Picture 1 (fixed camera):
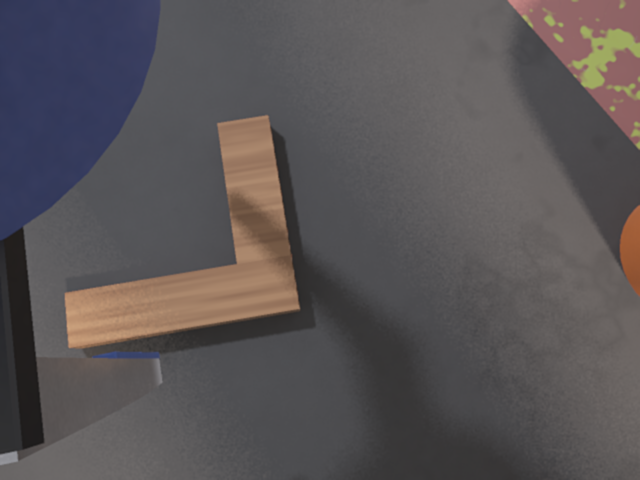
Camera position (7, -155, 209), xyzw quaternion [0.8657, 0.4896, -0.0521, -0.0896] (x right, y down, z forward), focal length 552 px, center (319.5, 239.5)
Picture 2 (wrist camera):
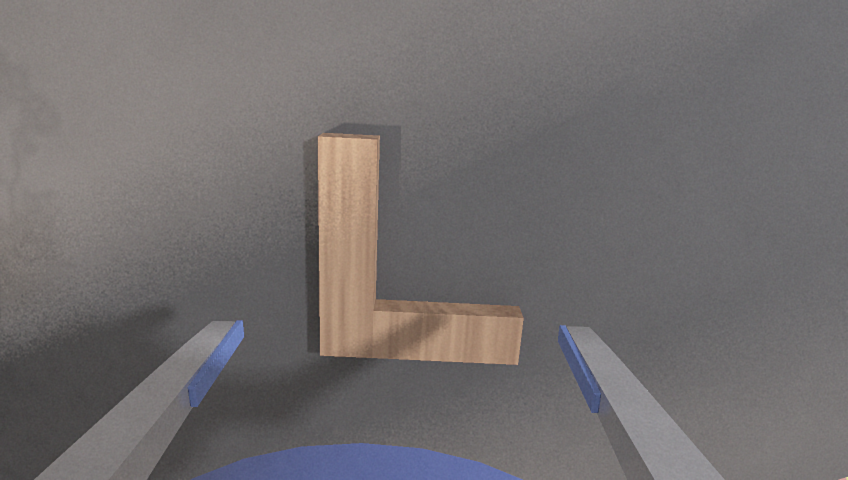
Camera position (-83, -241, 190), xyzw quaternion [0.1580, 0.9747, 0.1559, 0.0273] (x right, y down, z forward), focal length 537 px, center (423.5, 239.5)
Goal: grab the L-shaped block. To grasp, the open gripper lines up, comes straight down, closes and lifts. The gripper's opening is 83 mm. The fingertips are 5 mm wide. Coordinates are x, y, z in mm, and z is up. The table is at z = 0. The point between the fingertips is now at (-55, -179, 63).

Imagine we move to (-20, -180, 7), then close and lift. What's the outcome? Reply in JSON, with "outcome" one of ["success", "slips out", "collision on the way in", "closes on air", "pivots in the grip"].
{"outcome": "success"}
